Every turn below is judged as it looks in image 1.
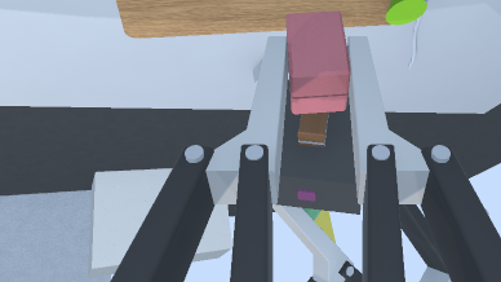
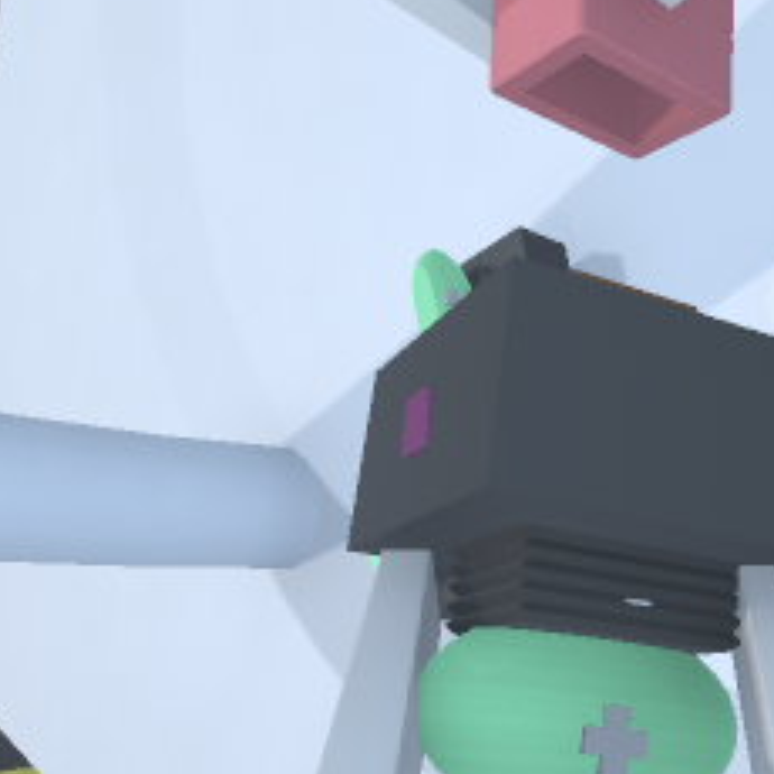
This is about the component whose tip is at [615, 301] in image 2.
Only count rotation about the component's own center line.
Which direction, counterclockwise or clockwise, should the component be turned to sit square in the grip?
clockwise
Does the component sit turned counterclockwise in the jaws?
yes
